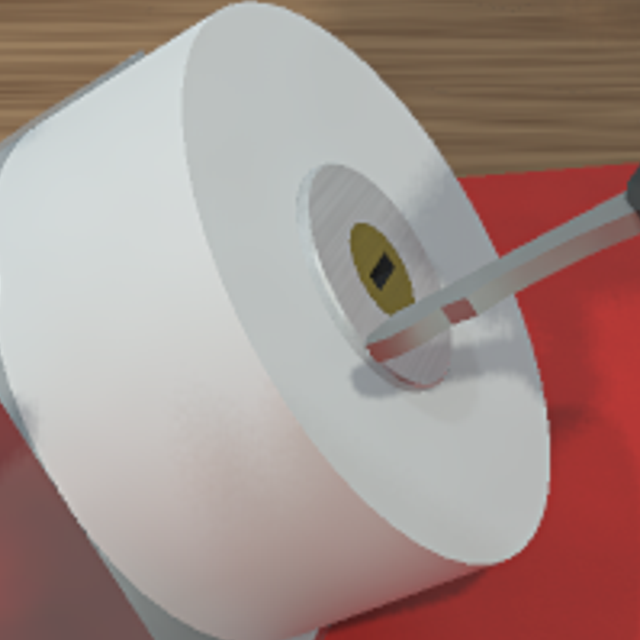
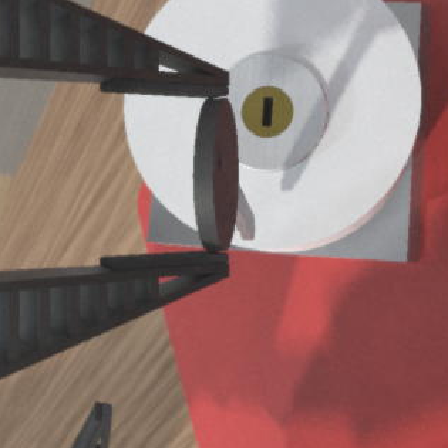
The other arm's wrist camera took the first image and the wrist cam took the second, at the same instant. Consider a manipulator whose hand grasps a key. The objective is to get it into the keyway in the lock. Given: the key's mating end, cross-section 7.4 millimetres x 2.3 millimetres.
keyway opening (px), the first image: [382, 271]
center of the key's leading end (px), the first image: [371, 350]
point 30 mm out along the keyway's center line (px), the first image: [592, 167]
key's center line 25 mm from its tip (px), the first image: [582, 239]
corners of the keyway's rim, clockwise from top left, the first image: [384, 251], [395, 267], [379, 291], [368, 274]
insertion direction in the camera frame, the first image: [-0.72, 0.48, 0.51]
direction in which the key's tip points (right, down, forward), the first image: [-0.79, 0.51, 0.33]
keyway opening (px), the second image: [267, 111]
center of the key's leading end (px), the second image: [250, 233]
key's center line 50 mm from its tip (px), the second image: [212, 164]
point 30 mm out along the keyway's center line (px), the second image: [248, 83]
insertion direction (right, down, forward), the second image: [0.14, 0.12, 0.98]
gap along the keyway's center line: 9 mm
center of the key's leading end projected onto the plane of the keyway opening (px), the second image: [255, 234]
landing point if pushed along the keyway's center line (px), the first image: [305, 381]
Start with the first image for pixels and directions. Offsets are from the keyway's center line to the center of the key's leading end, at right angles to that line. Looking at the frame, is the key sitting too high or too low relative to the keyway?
Too low
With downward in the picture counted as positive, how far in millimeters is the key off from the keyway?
+7 mm
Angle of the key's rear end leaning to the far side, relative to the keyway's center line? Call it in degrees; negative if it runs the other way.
+11
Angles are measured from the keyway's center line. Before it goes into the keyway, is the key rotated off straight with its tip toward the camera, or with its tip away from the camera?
It's rotated with its tip toward the camera.
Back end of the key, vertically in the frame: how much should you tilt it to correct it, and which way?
2°, down
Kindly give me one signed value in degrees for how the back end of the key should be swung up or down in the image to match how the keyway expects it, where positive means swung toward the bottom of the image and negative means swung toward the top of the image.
+2°
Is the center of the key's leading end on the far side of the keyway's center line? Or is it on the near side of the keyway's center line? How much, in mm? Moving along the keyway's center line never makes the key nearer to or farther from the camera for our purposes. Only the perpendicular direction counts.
near side, 30 mm
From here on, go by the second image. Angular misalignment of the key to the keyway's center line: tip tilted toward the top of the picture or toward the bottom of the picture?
down
